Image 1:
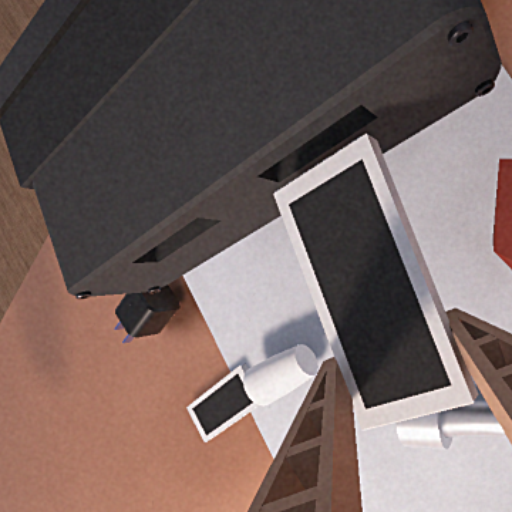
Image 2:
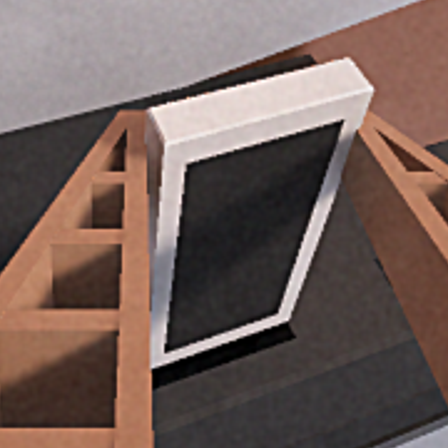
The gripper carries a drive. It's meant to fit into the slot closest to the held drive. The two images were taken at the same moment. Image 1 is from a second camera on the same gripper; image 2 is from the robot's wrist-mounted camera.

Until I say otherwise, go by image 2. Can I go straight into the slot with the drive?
Yes. It's lined up and straight, so slide it straight in.
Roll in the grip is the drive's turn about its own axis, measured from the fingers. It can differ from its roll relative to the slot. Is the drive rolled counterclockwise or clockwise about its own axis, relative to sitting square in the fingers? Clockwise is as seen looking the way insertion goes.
Counterclockwise
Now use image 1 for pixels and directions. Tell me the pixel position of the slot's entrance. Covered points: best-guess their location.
[315, 148]
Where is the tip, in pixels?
[322, 166]
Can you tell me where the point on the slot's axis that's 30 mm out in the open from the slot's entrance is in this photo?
[357, 256]
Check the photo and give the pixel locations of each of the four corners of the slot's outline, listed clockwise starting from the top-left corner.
[256, 176], [361, 104], [378, 117], [279, 182]
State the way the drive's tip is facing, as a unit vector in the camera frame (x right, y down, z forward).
[-0.35, -0.93, 0.08]
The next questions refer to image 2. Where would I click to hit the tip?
[212, 330]
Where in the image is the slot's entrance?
[209, 341]
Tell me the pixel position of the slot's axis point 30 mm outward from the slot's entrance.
[226, 262]
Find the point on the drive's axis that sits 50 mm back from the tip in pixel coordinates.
[246, 172]
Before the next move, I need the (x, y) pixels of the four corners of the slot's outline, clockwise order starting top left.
[121, 345], [273, 293], [296, 338], [139, 395]
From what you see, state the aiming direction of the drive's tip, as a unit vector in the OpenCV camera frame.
[-0.03, 0.70, 0.71]
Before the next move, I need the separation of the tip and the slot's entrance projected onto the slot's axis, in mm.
5.4 mm
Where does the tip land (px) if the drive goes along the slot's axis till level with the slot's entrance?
[209, 343]
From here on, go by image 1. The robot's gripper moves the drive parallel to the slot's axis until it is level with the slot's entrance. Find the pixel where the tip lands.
[315, 147]
